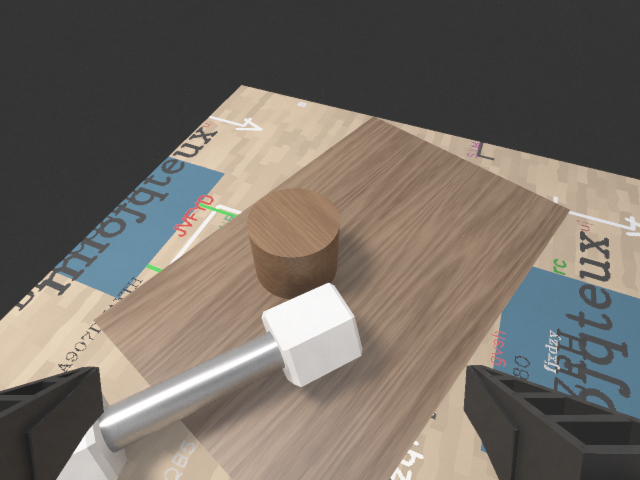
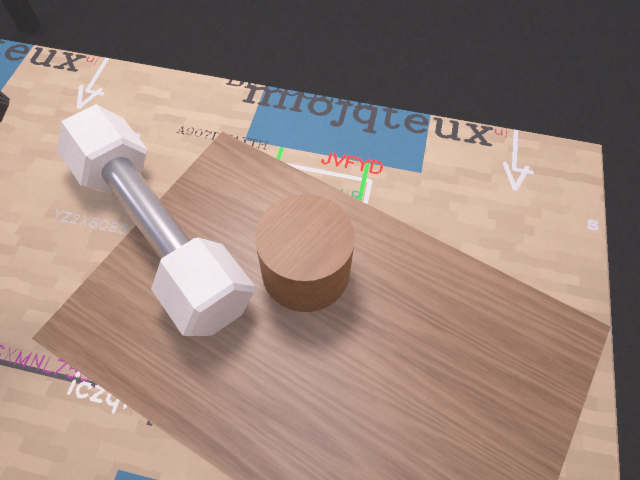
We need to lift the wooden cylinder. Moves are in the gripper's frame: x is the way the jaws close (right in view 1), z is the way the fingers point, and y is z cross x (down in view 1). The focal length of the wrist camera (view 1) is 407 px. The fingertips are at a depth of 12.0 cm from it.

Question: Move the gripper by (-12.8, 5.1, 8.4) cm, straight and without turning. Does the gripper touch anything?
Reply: No
